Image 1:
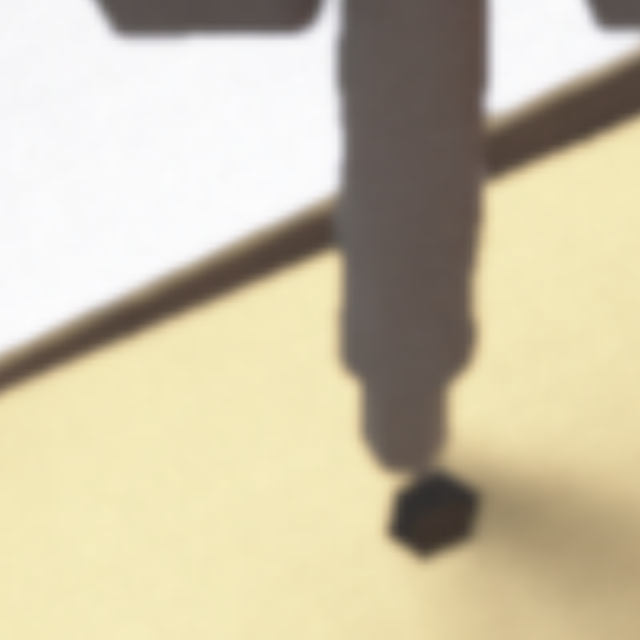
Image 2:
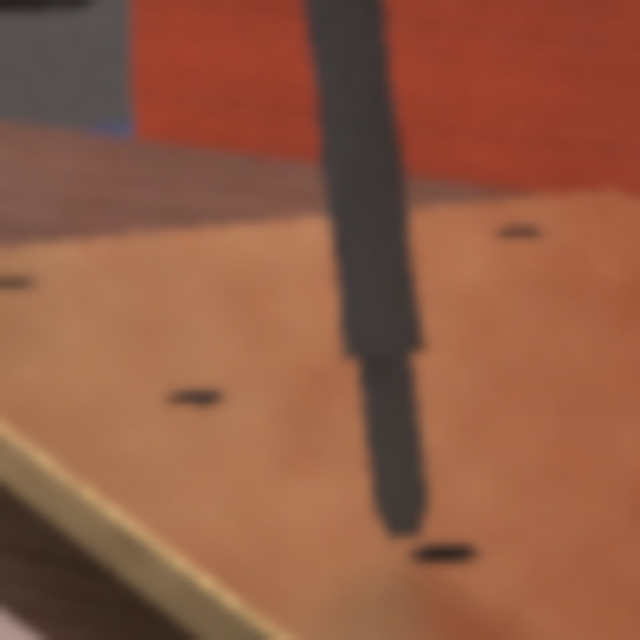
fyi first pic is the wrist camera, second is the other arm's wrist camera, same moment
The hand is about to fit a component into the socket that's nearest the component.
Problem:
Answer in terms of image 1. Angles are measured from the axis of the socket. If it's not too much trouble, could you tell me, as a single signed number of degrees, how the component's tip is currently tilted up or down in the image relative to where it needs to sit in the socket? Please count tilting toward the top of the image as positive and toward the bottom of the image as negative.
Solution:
-7°
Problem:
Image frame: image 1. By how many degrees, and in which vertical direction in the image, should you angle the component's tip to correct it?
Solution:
7° up
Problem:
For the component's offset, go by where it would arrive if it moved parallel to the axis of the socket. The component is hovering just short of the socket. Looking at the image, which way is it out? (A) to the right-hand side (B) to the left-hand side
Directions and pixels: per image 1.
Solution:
B
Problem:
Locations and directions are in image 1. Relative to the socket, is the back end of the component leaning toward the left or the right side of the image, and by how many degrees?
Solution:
Toward the right side, 13 degrees
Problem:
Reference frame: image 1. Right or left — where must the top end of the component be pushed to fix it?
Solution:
It must be pushed to the left.
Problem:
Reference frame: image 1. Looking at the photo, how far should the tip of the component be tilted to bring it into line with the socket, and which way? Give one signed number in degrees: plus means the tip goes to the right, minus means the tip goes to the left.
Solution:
13°
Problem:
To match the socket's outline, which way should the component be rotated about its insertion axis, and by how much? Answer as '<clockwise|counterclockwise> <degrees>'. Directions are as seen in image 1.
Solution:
counterclockwise 21
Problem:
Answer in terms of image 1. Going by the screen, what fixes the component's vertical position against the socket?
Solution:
Bring it lower
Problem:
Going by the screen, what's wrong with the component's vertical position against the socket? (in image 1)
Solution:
It's high
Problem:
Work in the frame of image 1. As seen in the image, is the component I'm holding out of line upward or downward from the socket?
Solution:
upward
